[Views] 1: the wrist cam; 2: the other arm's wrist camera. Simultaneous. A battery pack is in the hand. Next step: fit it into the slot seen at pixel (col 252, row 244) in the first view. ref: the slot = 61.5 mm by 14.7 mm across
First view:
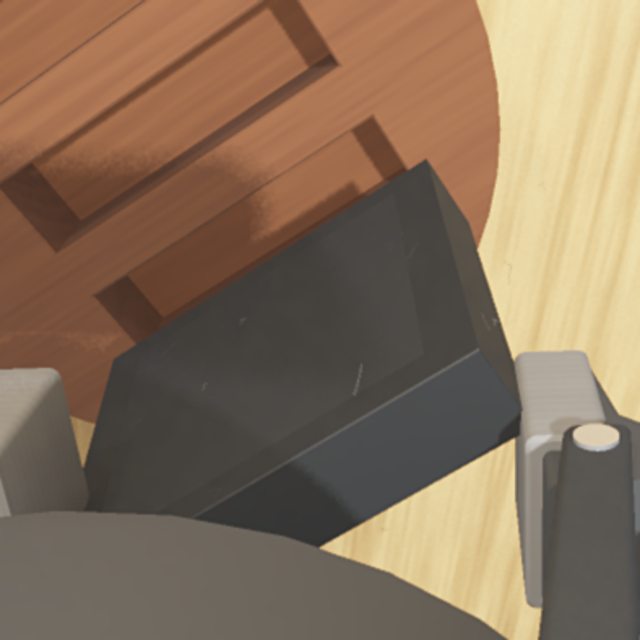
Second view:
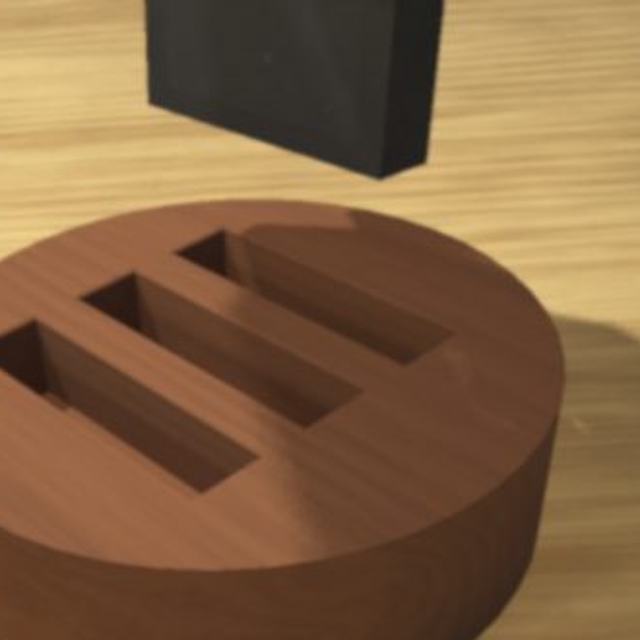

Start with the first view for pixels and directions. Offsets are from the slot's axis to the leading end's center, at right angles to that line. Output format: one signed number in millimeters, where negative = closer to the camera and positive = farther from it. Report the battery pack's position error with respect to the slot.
-5.5
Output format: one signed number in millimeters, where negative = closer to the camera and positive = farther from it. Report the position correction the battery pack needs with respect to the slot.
5.5
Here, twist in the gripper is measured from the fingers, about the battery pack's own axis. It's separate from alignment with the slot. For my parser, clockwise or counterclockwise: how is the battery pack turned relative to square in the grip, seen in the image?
counterclockwise
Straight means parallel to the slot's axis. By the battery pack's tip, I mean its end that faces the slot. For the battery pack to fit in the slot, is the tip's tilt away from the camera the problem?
No
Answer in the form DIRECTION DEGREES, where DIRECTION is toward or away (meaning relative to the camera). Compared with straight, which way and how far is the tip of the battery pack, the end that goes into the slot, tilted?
toward 2
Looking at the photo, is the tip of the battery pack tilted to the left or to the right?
To the left.
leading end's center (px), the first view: [288, 291]
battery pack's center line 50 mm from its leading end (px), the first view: [284, 490]
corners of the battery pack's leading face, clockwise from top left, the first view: [113, 358], [426, 157], [469, 222], [165, 410]
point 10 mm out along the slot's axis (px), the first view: [246, 265]
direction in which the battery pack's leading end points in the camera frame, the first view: [-0.12, -0.57, 0.81]
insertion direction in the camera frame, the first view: [-0.05, -0.52, 0.85]
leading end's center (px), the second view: [277, 132]
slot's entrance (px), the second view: [304, 288]
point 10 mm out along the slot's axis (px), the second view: [304, 241]
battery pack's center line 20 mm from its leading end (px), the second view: [280, 17]
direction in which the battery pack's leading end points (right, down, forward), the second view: [0.01, 0.83, 0.56]
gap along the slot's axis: 28.1 mm
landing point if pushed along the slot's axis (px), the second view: [279, 269]
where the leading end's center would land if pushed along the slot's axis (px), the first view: [301, 228]
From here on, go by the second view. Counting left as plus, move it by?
-5.0 mm
